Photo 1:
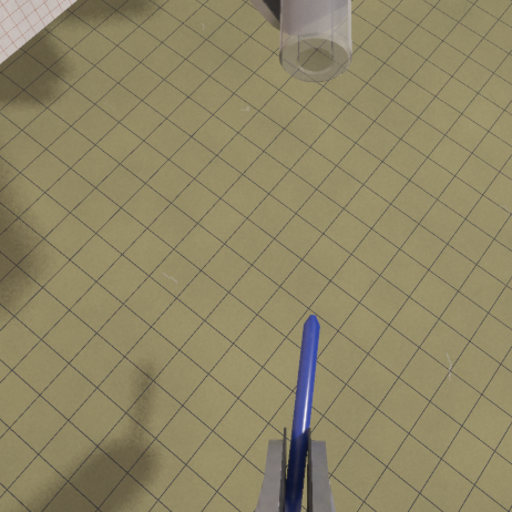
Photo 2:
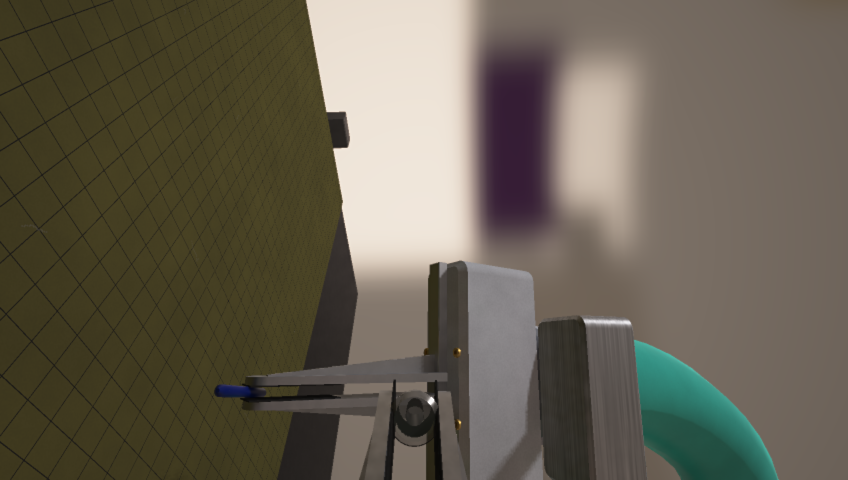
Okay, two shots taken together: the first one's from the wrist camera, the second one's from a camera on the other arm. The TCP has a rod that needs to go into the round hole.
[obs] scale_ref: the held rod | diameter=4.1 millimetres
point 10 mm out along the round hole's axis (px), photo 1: x=314, y=133
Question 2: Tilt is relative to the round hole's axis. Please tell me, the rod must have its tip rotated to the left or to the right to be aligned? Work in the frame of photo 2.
To the left.
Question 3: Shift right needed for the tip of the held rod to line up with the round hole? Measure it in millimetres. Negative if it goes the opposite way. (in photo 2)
66
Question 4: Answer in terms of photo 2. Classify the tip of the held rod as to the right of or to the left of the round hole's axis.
left
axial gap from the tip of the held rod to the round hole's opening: 21 mm
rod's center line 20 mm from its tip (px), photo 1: x=303, y=399
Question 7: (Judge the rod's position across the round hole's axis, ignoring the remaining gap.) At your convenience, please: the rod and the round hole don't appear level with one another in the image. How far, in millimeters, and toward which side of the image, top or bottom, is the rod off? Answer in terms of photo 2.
Toward the top, 3 mm
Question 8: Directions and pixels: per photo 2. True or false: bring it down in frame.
True
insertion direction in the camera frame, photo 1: [0.02, -0.97, 0.26]
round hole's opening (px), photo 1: x=315, y=61
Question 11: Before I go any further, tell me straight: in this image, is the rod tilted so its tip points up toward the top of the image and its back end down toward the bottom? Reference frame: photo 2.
Yes
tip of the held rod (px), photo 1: x=313, y=315
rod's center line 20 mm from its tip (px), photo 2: x=238, y=391
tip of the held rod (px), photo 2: x=217, y=390
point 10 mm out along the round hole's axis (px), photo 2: x=415, y=402
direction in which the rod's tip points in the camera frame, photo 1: [0.11, -0.97, 0.22]
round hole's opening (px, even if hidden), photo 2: x=414, y=406
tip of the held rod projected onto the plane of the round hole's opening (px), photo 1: x=313, y=232
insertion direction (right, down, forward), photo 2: [0.02, -0.25, -0.97]
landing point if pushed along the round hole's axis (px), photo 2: x=184, y=396
